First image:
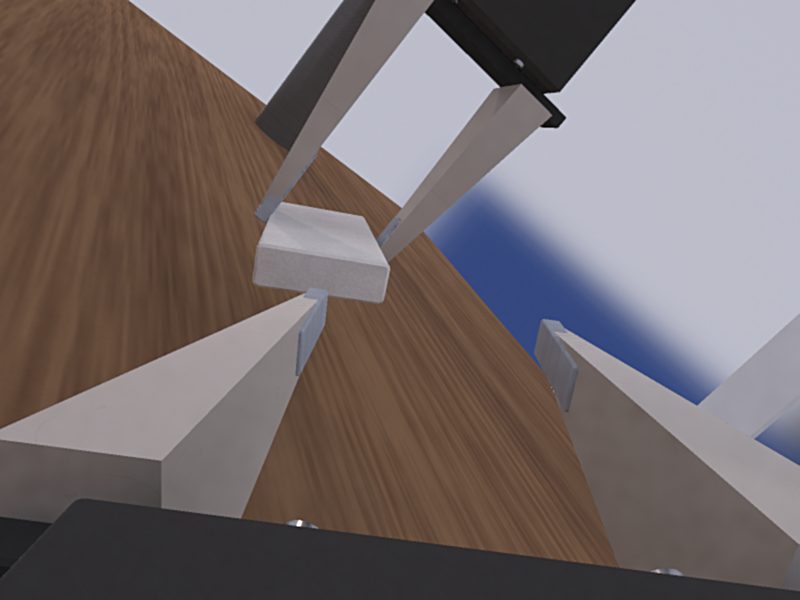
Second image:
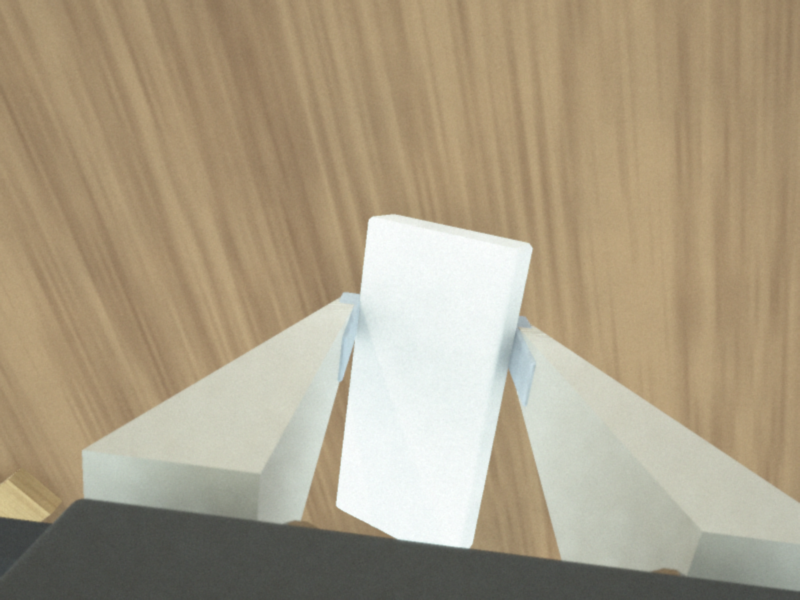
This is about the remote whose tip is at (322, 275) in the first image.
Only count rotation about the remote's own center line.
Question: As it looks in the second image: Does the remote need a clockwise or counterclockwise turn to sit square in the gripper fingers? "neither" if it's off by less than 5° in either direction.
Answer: Counterclockwise
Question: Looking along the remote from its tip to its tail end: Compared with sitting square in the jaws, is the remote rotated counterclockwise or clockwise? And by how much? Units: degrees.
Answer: Counterclockwise, 28°
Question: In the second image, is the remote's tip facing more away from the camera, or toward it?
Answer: Away
